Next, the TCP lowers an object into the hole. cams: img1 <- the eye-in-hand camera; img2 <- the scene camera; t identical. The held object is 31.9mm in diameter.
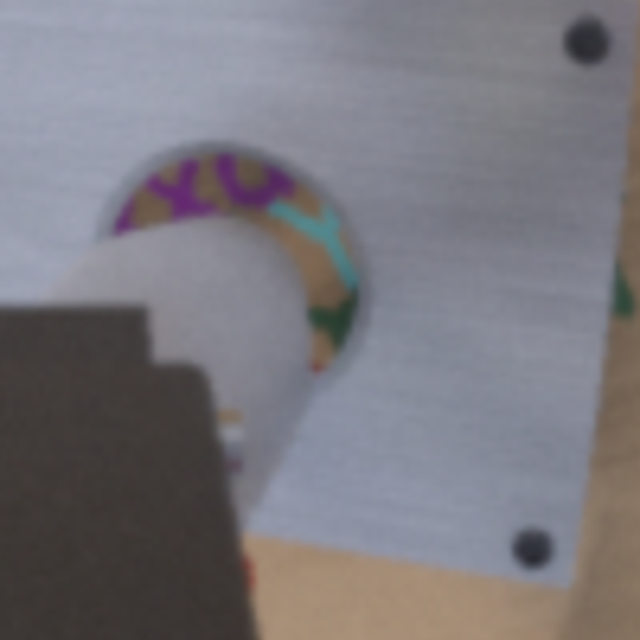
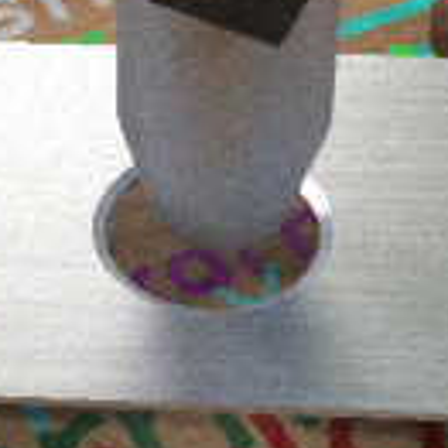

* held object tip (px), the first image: [223, 296]
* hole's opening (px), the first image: [228, 282]
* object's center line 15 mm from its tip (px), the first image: [185, 347]
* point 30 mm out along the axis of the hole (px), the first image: [145, 387]
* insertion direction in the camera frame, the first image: [0.39, -0.34, 0.86]
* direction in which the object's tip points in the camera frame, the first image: [0.38, -0.34, 0.86]
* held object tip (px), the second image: [219, 202]
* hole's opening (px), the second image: [212, 227]
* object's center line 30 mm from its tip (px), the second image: [226, 52]
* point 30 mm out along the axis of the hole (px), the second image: [216, 80]
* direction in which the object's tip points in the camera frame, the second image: [-0.01, 0.66, 0.76]
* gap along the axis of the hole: 5.0 mm
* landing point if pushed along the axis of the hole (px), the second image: [219, 226]
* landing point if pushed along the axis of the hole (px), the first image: [236, 280]
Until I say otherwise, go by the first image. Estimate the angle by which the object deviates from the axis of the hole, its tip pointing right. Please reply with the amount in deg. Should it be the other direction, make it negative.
-0.9
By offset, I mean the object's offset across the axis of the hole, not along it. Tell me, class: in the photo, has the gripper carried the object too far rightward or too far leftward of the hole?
It has carried it too far rightward.
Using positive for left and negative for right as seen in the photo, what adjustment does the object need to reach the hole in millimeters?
+1.0 mm
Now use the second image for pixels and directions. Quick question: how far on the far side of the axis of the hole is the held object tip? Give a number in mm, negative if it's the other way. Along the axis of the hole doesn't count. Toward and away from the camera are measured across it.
0.4
